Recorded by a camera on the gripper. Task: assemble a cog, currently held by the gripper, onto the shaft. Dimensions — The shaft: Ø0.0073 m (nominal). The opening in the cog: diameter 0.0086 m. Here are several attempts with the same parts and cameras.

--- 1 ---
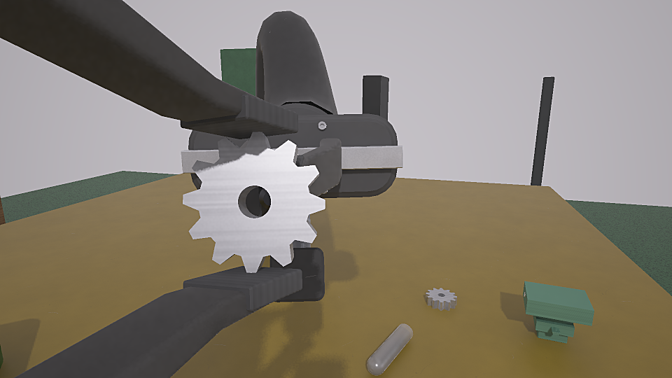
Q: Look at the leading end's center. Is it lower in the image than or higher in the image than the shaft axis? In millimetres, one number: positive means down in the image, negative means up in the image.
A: 0
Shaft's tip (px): (270, 198)

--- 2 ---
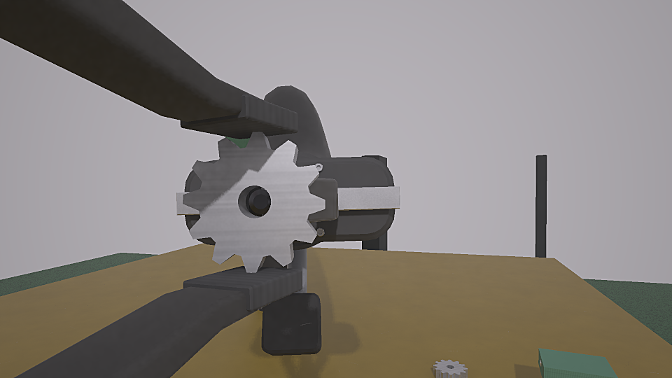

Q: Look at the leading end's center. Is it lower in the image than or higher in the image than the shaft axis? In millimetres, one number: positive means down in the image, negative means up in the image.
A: 0
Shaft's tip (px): (260, 201)

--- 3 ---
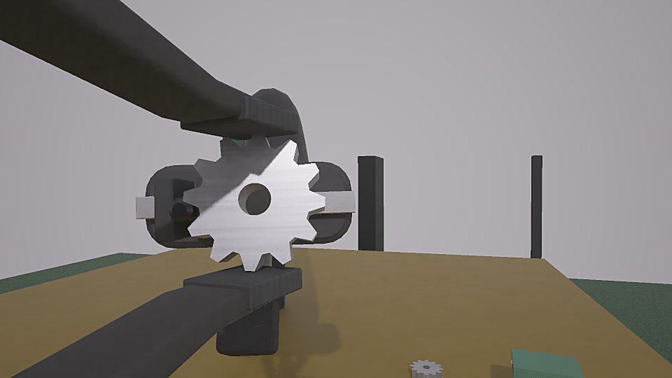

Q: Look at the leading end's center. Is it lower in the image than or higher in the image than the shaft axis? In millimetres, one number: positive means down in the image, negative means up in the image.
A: -2
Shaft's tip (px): (179, 209)

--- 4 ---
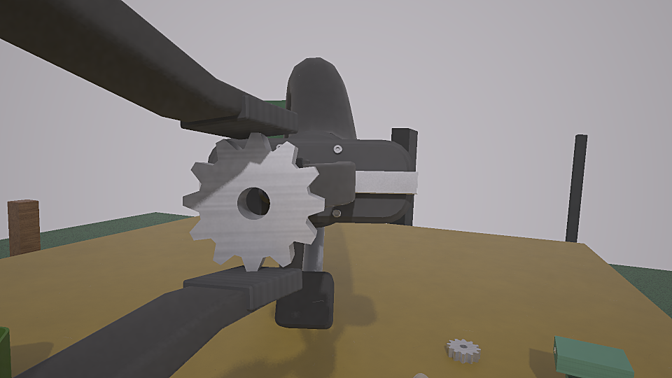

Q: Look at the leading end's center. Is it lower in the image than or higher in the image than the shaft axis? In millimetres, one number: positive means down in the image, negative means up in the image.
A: +2
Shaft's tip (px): (269, 192)

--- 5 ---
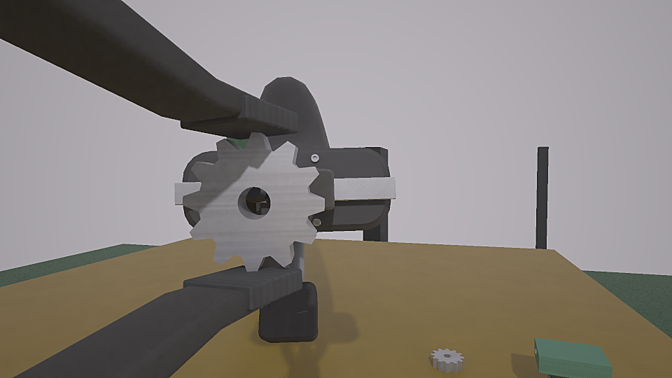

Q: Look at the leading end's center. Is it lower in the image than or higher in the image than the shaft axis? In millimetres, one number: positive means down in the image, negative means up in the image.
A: +3
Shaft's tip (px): (253, 190)

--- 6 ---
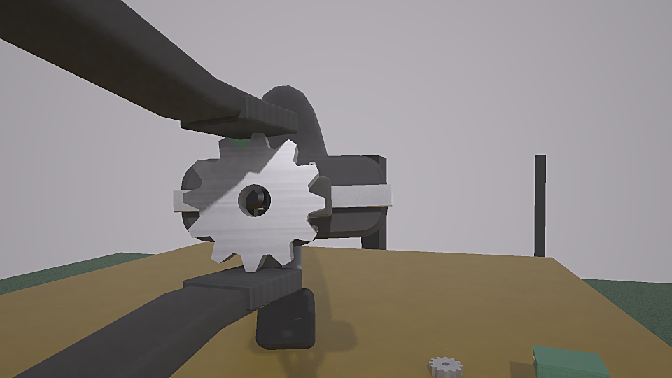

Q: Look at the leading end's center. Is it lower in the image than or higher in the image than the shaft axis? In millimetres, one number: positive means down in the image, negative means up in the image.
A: +2
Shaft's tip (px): (251, 196)

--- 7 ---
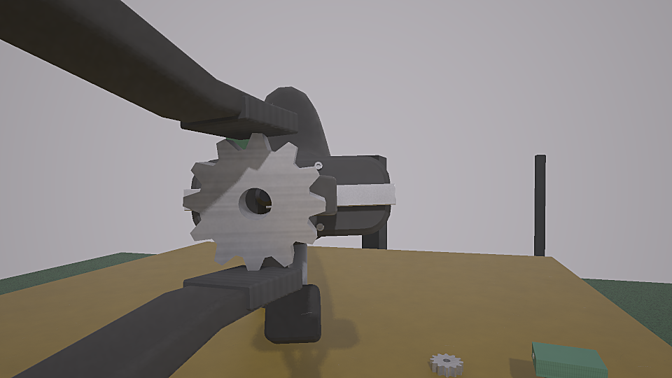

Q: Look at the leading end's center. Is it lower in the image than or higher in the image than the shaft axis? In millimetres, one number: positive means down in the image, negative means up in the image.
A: +2
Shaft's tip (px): (266, 194)

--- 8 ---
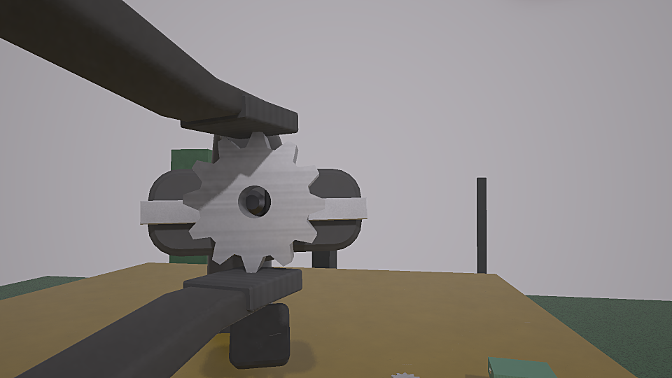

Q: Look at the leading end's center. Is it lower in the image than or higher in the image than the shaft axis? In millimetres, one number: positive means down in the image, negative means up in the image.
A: 0
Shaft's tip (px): (251, 202)
